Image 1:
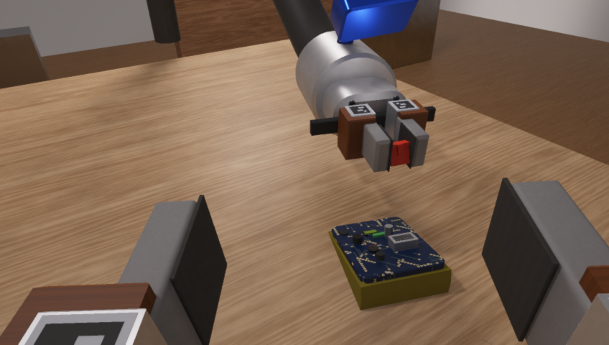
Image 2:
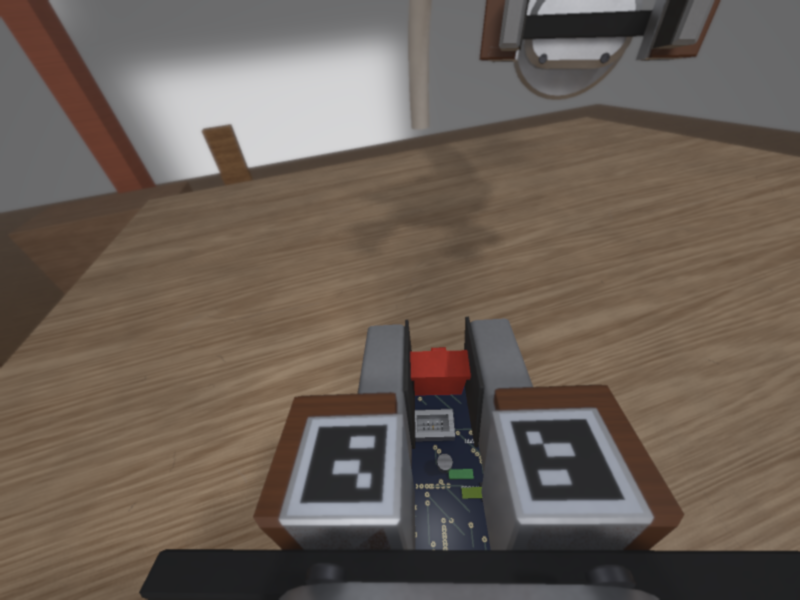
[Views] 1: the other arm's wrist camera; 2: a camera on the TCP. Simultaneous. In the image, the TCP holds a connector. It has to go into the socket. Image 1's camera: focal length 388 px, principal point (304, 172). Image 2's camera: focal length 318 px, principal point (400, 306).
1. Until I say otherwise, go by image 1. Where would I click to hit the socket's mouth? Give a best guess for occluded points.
(403, 237)
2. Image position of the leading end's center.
(398, 163)
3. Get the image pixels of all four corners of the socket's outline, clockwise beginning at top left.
(391, 236), (409, 233), (414, 238), (396, 241)
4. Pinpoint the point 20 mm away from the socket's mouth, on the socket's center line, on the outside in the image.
(403, 211)
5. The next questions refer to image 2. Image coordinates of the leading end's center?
(437, 384)
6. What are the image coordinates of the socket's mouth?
(432, 423)
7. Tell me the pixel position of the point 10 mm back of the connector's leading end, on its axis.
(439, 370)
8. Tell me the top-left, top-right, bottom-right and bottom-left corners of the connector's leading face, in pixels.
(414, 373), (458, 372), (461, 394), (414, 395)
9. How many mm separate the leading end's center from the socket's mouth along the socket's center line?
53 mm
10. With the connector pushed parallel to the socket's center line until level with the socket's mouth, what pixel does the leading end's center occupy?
(438, 433)
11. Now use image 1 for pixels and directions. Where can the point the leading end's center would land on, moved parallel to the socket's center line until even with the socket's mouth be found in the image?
(397, 235)
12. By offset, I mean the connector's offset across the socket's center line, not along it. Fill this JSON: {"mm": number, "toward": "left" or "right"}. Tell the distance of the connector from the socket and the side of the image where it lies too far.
{"mm": 4, "toward": "left"}
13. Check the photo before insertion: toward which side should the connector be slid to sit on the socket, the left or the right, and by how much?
The right, 4 mm
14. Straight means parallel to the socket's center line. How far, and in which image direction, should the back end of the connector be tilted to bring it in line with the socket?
3° to the right
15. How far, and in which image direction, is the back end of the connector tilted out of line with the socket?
3° to the left
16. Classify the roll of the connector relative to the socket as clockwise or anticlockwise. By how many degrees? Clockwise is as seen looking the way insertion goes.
0°
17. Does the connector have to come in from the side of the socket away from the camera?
Yes
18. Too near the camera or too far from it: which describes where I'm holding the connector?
Too far from it.
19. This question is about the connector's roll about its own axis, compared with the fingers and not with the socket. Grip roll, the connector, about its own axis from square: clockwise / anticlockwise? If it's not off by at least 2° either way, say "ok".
ok
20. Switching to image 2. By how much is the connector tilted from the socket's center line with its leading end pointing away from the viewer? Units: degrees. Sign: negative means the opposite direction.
2
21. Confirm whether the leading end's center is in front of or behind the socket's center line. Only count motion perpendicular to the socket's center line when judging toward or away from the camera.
In front
